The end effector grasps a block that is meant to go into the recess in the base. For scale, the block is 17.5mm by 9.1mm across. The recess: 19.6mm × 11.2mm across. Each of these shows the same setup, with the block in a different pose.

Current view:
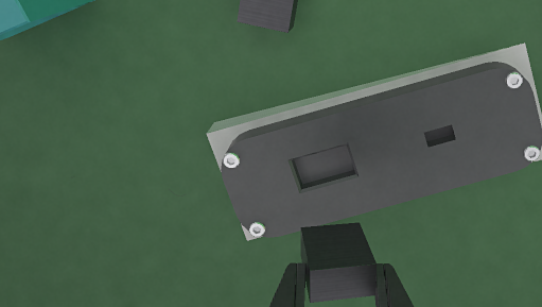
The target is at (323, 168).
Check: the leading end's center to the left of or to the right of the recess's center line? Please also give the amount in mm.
4.5 mm right

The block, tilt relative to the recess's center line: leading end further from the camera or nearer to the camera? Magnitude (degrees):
4° further

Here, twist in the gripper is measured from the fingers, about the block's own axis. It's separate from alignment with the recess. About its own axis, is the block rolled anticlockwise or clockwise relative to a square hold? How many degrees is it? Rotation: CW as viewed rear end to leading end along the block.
2° anticlockwise

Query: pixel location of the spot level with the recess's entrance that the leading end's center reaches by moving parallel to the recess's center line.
(334, 193)

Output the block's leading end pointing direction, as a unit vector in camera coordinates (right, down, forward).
[-0.21, -0.19, 0.96]

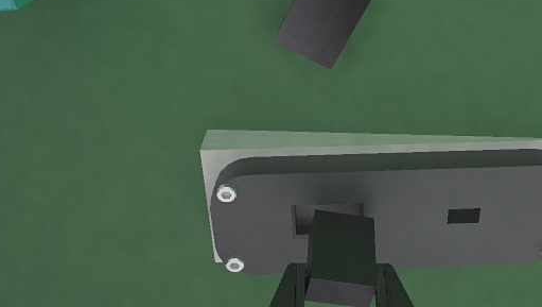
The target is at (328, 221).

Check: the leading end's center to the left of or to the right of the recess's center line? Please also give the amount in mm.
3.9 mm right

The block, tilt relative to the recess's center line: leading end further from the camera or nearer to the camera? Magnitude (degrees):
7° nearer

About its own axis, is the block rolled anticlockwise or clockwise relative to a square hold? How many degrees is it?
9° clockwise

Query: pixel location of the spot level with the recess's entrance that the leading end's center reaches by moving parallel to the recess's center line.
(341, 217)

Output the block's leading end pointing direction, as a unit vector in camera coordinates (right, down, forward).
[-0.03, -0.53, 0.85]

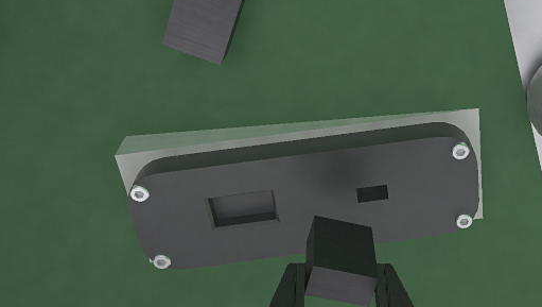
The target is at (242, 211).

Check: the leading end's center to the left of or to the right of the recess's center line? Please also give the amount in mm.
29.7 mm right

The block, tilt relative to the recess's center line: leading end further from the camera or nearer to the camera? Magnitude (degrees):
7° further

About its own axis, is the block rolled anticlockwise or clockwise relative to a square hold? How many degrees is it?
12° clockwise

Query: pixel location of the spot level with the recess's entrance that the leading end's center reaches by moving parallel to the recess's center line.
(338, 206)

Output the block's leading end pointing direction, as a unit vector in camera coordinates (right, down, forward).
[-0.08, -0.29, 0.95]

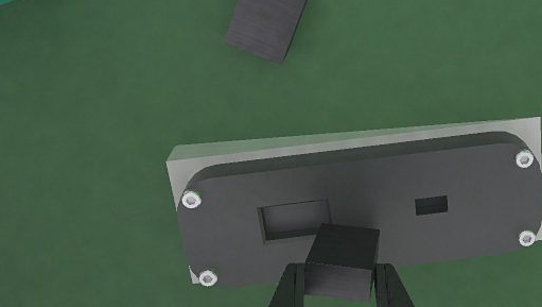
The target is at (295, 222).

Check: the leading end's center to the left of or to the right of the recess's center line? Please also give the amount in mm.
16.2 mm right

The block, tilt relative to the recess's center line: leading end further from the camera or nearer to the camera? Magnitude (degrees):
7° further

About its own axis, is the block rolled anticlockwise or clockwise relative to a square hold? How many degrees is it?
1° clockwise

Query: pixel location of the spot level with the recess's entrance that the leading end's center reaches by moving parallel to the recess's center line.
(349, 234)

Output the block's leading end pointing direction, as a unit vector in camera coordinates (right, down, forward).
[0.10, -0.15, 0.98]

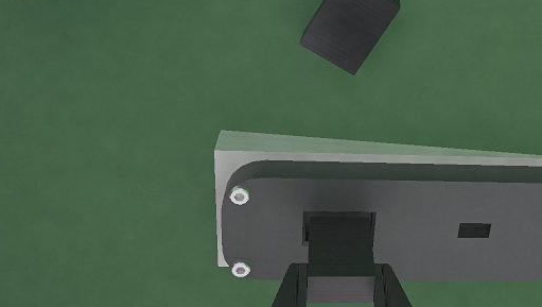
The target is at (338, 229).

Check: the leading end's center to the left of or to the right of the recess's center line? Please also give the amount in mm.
0.0 mm

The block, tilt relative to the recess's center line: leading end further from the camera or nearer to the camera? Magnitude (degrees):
0°

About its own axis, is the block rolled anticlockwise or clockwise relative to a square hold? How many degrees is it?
0°

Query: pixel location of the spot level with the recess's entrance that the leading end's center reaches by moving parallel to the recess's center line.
(338, 229)

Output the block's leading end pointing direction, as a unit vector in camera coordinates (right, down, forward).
[-0.07, -0.40, 0.91]

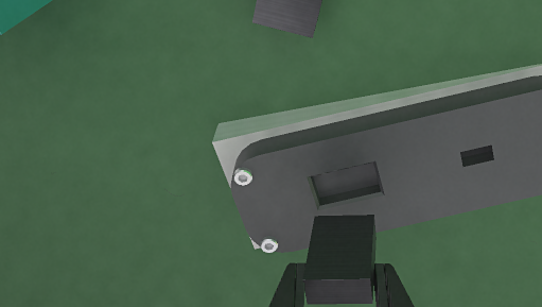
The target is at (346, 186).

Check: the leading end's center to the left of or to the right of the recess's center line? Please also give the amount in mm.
0.8 mm left

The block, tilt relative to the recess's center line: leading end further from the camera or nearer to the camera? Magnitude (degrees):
4° nearer

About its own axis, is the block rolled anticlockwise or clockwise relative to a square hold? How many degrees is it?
9° anticlockwise

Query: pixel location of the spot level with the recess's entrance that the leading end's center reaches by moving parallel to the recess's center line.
(344, 204)

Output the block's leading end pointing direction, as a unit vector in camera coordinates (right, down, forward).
[0.04, -0.47, 0.88]

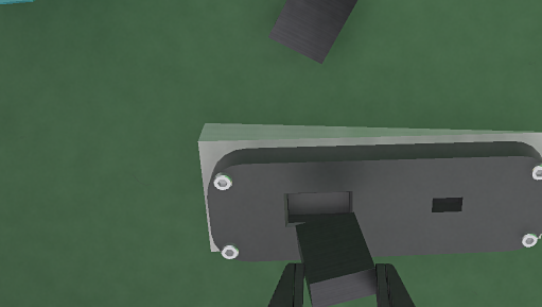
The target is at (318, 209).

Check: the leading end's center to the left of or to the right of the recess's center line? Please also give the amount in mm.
2.3 mm right

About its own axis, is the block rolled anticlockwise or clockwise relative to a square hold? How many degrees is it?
7° anticlockwise

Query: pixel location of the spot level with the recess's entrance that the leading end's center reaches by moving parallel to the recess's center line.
(326, 203)

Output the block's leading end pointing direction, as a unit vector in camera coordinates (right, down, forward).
[-0.27, -0.39, 0.88]

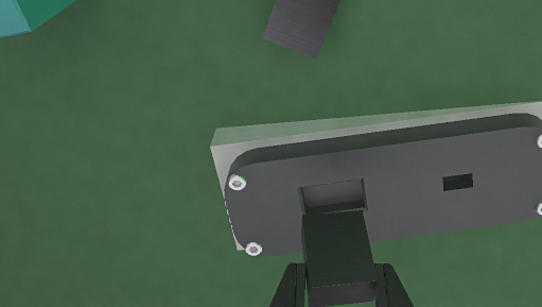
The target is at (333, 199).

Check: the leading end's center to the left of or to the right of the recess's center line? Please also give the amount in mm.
0.6 mm left

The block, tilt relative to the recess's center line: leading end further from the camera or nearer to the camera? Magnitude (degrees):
12° nearer

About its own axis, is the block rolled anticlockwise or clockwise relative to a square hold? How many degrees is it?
1° clockwise

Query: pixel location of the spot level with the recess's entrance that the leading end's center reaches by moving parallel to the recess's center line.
(330, 184)

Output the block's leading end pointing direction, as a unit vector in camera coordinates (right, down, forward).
[-0.18, -0.58, 0.80]
